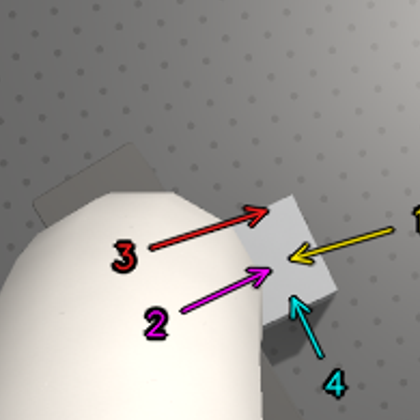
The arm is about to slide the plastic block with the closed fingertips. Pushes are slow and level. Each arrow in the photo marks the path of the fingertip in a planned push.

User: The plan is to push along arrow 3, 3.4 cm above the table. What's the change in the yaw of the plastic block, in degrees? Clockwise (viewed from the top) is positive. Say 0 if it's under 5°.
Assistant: 42
